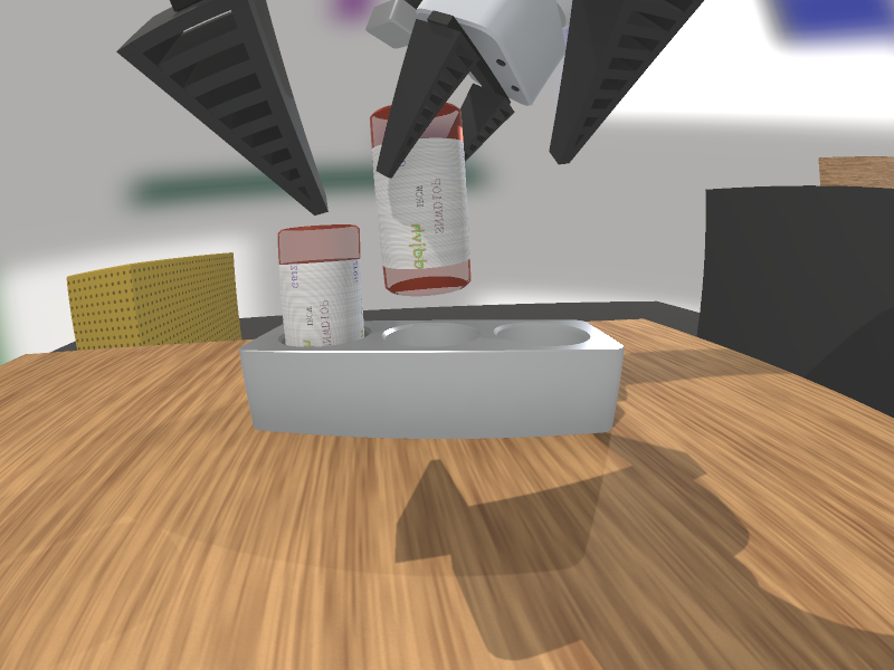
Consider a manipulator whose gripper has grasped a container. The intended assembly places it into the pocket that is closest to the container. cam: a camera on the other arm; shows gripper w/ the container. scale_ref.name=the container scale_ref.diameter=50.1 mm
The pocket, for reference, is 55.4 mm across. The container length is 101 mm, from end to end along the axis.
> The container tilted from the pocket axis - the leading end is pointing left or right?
Right

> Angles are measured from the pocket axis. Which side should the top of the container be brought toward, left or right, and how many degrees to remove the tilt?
Right, 4°

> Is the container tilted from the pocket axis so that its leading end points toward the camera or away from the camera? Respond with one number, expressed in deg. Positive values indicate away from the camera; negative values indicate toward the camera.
8

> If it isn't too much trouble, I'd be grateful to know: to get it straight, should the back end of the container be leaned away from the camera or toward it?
Away

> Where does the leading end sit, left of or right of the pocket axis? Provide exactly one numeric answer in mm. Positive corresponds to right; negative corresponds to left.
-2

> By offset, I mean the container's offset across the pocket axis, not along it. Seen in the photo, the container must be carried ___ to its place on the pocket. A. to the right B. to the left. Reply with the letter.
A

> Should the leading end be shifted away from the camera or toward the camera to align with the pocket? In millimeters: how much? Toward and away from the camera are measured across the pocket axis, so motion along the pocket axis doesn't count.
Unclear from this view: somewhere between 3 mm toward and 9 mm away. A closer look or another angle would help.

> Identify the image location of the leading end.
(428, 285)

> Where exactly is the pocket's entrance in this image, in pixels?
(431, 333)

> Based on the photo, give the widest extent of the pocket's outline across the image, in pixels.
93

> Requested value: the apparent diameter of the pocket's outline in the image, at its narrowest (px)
23

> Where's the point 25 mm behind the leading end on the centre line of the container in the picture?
(424, 242)

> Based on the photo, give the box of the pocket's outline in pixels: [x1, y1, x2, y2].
[385, 323, 478, 345]

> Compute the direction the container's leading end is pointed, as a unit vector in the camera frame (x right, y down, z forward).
[0.06, 0.92, 0.38]

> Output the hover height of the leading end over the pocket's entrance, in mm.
29

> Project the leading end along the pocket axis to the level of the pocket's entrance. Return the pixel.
(429, 332)
